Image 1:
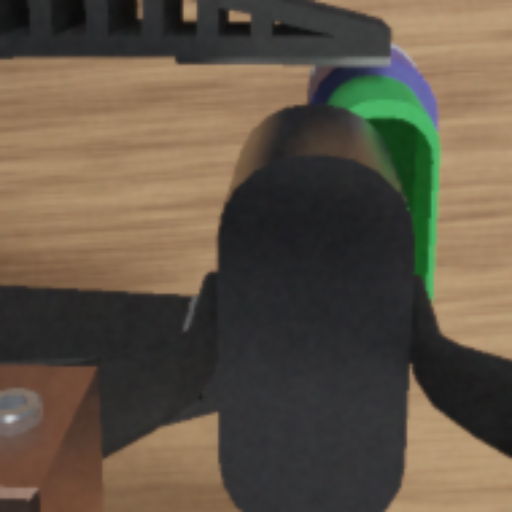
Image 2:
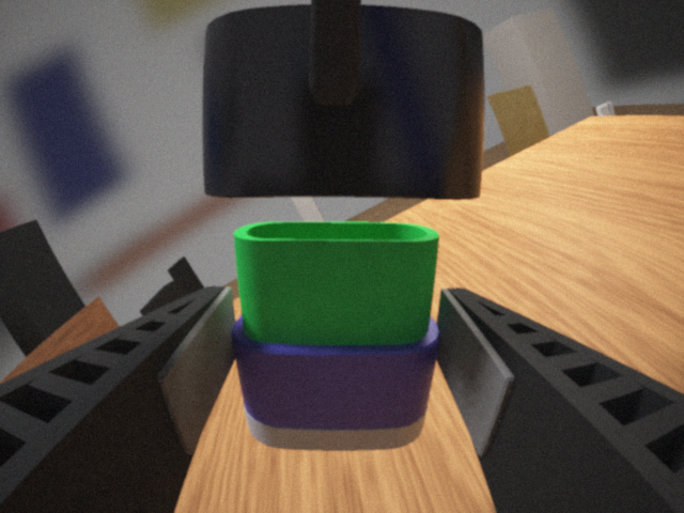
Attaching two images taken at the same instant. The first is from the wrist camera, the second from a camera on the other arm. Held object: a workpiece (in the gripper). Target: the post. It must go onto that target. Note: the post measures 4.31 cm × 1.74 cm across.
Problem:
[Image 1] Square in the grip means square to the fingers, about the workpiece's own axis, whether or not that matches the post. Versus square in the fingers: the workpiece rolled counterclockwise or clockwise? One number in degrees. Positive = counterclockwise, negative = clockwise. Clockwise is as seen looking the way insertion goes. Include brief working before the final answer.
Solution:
Across its leading end, its midline runs from (237, 262) to (388, 264)
Square in the fingers, that would run from (237, 262) to (388, 264)
So it's rolled about 0°
=> 0
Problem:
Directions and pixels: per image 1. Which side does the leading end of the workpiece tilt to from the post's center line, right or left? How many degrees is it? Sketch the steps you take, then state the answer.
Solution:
Leading end at (313, 263)
20 mm back along its center line: (313, 324)
If it were straight, that would be at (313, 324)
The difference has a component of 0.0 px left
At about 8.09 px/mm, that's 0.0 / 8.09 = 0.0 mm
Its tail end leans asin(0.0 / 20) = 0° that way
=> 0°
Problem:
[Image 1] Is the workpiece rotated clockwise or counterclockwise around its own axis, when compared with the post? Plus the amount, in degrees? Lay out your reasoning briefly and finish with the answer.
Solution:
Across its leading end, its midline runs from (237, 262) to (388, 264)
Matched to the post, that would run from (237, 262) to (388, 264)
So it's rolled about 0°
=> 0°
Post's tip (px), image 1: (380, 235)
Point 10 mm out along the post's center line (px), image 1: (386, 259)
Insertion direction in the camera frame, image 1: [0.02, -0.23, 0.97]
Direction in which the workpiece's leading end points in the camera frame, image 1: [0.02, -0.23, 0.97]
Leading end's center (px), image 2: (343, 189)
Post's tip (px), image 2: (336, 230)
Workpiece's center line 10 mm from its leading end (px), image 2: (343, 131)
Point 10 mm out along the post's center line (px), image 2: (337, 182)
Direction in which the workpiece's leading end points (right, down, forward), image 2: [-0.01, 0.96, 0.29]
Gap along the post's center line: 9.6 mm
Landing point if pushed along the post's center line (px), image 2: (342, 243)
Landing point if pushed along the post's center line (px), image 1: (312, 240)
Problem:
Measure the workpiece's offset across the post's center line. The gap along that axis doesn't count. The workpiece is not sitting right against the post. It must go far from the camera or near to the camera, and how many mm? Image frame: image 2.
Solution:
Far from the camera, by 10.6 mm.
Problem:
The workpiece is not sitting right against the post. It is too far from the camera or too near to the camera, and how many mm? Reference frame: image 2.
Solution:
Too near to the camera, by 10.6 mm.
